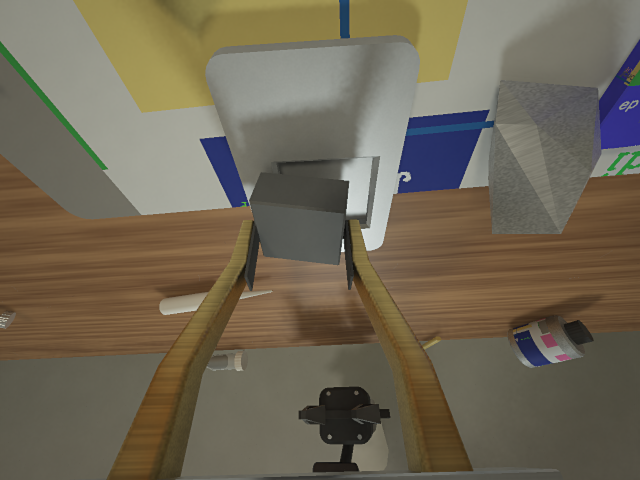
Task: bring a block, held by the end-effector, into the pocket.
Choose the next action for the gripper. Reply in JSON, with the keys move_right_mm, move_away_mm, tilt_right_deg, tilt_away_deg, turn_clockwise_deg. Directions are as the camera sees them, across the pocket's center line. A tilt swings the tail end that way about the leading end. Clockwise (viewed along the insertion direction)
{"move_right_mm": 10.5, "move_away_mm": -1.6, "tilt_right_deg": 9, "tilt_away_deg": -1, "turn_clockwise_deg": -4}
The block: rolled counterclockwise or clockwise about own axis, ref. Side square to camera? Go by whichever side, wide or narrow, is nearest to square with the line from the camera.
counterclockwise
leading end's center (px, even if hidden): (306, 206)
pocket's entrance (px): (326, 199)
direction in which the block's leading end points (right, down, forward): [0.13, -0.78, 0.61]
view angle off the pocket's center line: 42.7 degrees
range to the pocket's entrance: 13.9 cm
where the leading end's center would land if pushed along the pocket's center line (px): (306, 202)
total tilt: 8.7 degrees
